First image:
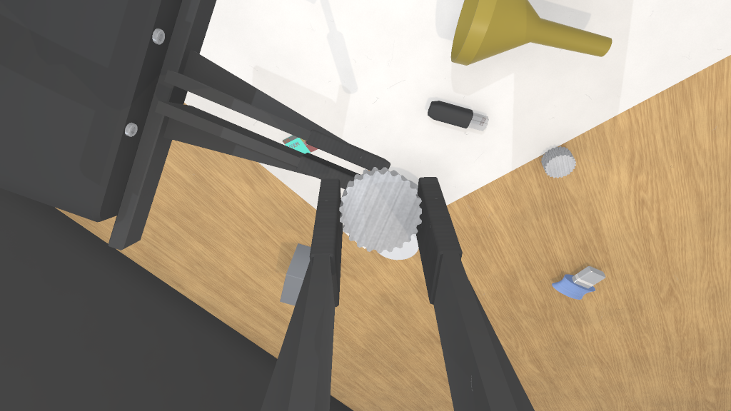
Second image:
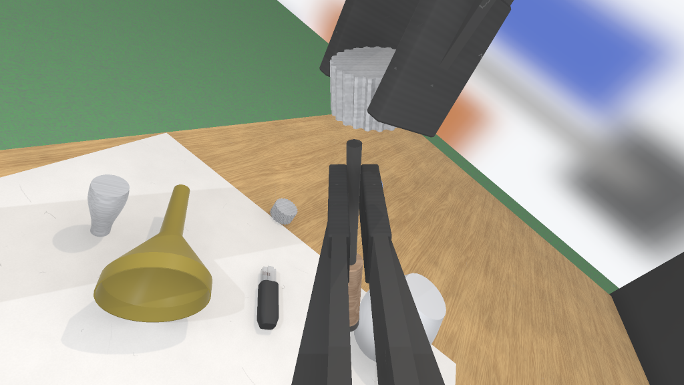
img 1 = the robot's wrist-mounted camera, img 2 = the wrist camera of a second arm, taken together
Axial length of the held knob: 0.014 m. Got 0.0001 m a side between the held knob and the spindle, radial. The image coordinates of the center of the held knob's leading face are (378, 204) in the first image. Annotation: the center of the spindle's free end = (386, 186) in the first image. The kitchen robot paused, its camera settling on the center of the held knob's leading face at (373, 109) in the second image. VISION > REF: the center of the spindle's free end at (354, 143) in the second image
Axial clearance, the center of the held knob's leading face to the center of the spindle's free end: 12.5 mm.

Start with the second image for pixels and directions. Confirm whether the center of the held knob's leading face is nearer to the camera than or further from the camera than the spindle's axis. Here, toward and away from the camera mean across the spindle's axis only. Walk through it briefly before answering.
Leading end at (373, 109), spindle at (354, 143)
Gap along the axis ≈ 12.5 mm
Pushed straight on, it lands at (371, 145)
Its miss has a component of 1.4 px nearer to the camera
Scale that way ≈ 1.66 px/mm
Offset = 1.4 / 1.66 = 0.8 mm
Answer: nearer
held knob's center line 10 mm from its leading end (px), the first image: (380, 210)
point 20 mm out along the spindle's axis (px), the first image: (390, 194)
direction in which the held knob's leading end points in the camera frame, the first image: [-0.02, -0.19, 0.98]
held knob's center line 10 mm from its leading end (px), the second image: (376, 76)
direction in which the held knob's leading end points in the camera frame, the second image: [-0.01, 0.76, 0.65]
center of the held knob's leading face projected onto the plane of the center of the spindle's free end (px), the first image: (377, 197)

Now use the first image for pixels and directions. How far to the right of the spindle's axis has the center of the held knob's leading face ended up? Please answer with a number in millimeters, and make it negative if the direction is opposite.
-3.4

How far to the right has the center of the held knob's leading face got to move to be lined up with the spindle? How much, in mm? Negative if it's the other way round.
3.4
